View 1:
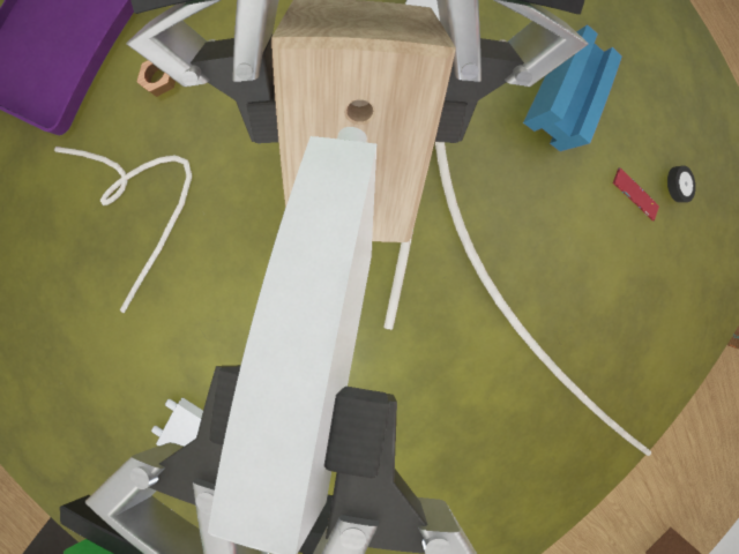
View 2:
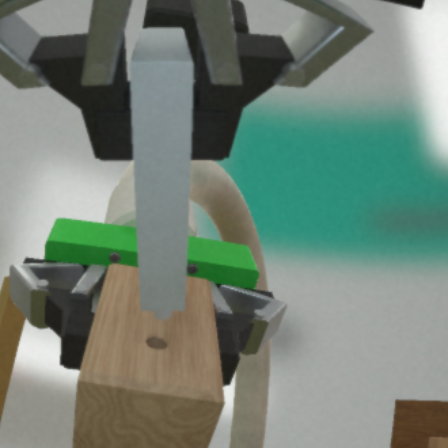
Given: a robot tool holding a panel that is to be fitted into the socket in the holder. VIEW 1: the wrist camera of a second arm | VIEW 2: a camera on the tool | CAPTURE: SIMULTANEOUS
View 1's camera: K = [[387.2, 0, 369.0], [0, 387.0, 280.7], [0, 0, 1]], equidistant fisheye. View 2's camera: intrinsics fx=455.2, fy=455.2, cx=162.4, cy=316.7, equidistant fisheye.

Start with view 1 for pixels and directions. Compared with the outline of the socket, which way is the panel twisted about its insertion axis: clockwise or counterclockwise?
It's twisted counterclockwise.
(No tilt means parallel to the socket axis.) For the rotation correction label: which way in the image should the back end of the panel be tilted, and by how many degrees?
Right, 11°
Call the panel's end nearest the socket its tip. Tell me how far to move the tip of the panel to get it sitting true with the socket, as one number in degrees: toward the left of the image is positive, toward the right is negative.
11°
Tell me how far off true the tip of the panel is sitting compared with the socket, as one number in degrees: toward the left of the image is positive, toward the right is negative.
-11°
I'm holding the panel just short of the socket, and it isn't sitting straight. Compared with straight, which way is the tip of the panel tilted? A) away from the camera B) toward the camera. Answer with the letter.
B
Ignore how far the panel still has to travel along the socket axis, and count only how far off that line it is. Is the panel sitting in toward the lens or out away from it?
in
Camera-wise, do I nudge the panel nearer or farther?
farther
